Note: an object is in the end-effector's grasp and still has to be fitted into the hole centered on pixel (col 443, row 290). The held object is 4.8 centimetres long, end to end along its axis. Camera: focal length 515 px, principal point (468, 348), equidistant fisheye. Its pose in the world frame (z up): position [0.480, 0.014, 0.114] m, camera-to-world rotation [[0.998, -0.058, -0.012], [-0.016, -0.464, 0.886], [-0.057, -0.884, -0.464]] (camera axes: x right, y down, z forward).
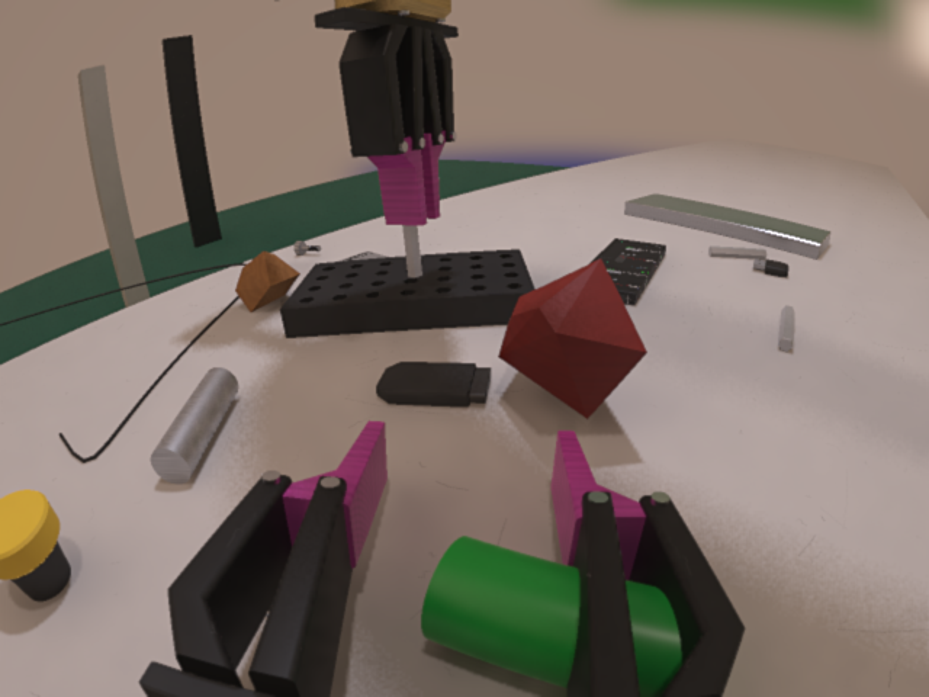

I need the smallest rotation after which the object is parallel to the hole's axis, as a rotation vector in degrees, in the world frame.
[-6, 0, 0]
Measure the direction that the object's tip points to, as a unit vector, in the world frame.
[0.00, 0.11, -0.99]
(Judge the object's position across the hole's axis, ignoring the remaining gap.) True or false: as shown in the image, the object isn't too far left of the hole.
False
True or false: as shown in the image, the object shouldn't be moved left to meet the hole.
True
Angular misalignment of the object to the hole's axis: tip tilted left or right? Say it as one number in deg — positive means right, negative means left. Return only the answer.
+0.4
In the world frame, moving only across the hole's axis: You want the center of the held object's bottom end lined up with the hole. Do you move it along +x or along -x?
+x
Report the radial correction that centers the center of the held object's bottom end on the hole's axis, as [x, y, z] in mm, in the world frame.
[14.0, -1.1, 0.0]
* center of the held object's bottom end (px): (415, 275)
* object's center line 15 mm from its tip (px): (412, 248)
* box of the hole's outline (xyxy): [435, 287, 451, 293]
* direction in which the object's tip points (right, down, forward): [0.05, 0.83, 0.56]
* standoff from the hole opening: 8.9 mm
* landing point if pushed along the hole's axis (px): (417, 291)
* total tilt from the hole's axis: 6.1°
